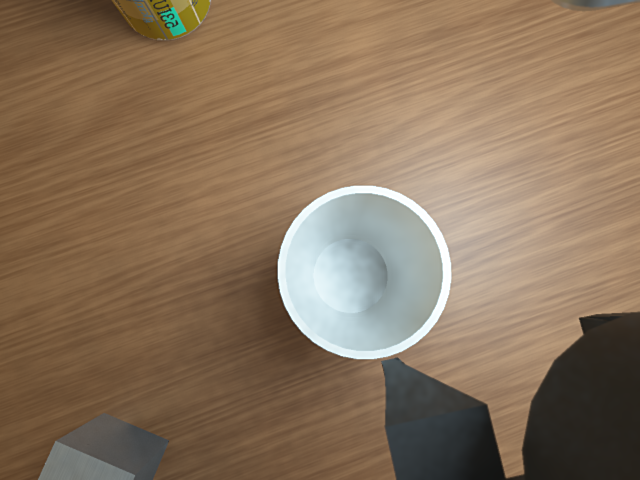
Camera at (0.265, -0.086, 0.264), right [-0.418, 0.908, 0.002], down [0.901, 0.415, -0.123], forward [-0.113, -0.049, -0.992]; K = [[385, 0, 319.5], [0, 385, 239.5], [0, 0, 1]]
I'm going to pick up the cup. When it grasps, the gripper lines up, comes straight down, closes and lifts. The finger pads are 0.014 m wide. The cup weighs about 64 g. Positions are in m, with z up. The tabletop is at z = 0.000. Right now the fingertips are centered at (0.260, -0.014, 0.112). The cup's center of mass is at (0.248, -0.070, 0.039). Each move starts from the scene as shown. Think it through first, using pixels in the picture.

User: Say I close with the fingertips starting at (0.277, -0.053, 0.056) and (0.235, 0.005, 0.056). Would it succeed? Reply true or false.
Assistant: Open fingertips: (365, 335) and (497, 307)
Their height above the table: 0.056 m
Way in: a finger hits the cup at (373, 349).
Answer: false

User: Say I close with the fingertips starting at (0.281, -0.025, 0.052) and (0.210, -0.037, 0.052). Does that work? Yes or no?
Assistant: Open fingertips: (409, 362) and (439, 233)
Their height above the table: 0.052 m
Way in: clear.
The fingers overlap it by 0.031 m from their tips.
They meet a corner or a slope.
That's too steep for friction to hold.
Answer: No
